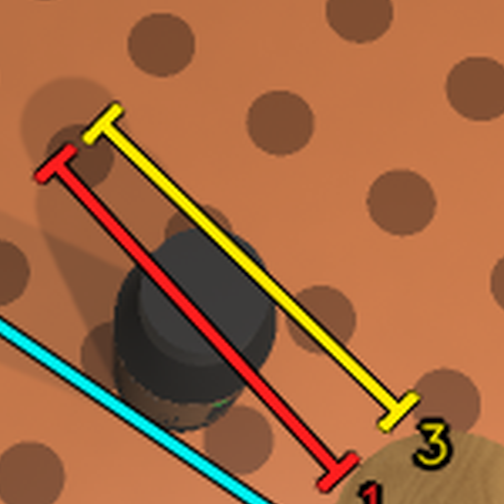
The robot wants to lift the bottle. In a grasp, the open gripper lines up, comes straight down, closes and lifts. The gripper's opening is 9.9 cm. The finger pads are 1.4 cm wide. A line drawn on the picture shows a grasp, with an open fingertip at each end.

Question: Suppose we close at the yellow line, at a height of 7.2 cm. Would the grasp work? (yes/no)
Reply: no
